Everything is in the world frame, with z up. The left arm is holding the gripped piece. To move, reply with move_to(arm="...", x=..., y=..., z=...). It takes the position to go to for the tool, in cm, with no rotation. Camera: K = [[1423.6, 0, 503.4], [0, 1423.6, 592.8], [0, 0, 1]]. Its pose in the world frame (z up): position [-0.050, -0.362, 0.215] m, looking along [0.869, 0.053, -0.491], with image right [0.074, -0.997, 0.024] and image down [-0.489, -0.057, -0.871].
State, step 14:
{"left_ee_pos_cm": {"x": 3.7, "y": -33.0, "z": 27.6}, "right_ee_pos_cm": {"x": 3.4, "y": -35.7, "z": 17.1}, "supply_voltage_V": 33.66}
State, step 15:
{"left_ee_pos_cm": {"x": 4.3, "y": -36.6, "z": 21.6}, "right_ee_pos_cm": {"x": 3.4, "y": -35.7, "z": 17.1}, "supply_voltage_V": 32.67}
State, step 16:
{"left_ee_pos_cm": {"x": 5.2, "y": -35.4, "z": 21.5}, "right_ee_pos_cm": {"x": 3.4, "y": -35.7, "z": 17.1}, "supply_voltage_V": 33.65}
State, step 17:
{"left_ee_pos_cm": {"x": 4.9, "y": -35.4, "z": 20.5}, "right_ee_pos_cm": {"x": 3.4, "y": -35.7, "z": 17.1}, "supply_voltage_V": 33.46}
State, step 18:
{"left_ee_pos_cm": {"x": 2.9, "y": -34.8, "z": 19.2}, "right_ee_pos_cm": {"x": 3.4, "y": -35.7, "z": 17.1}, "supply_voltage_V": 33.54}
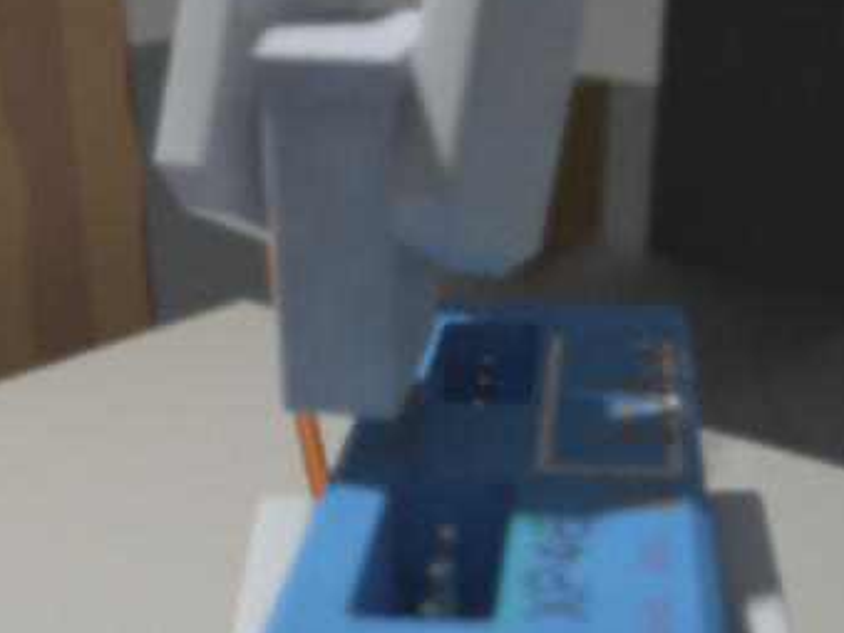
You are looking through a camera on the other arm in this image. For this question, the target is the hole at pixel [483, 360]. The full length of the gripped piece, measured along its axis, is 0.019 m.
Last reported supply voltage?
33.54 V
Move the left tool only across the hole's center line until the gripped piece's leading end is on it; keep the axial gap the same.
move_to(arm="left", x=4.1, y=-35.4, z=19.2)
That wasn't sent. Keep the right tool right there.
move_to(arm="right", x=3.4, y=-35.7, z=17.1)
